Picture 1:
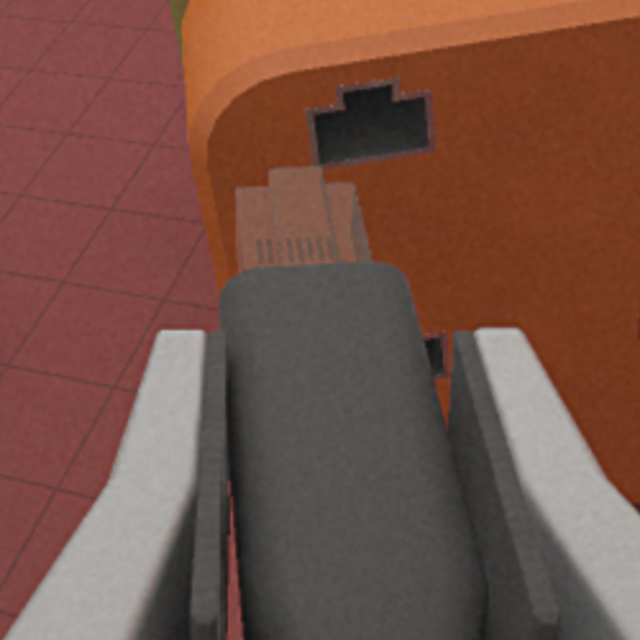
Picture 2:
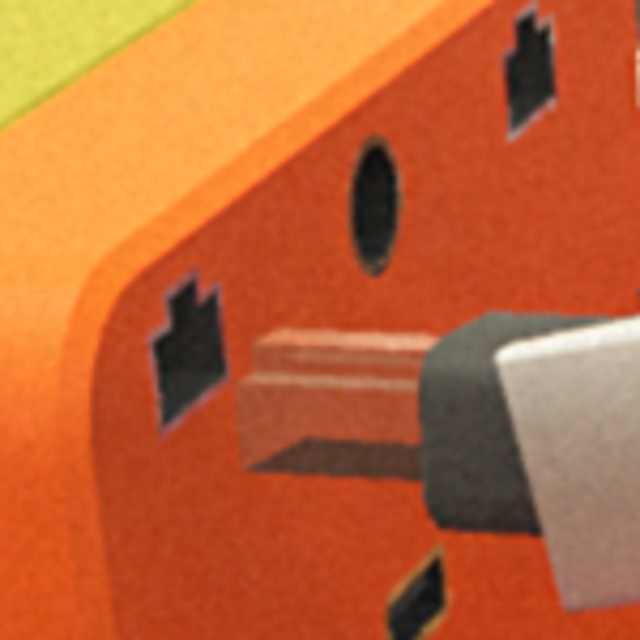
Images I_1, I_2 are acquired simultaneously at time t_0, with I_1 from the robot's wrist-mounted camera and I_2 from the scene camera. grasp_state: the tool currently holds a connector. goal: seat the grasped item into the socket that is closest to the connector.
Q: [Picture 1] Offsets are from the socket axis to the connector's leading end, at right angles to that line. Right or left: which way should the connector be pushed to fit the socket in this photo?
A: It should be pushed to the right.
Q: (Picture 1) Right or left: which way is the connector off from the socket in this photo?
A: It's off to the left.
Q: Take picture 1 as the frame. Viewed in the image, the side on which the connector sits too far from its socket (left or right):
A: Left
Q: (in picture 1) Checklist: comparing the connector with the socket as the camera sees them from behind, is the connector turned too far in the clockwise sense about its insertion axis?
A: Yes
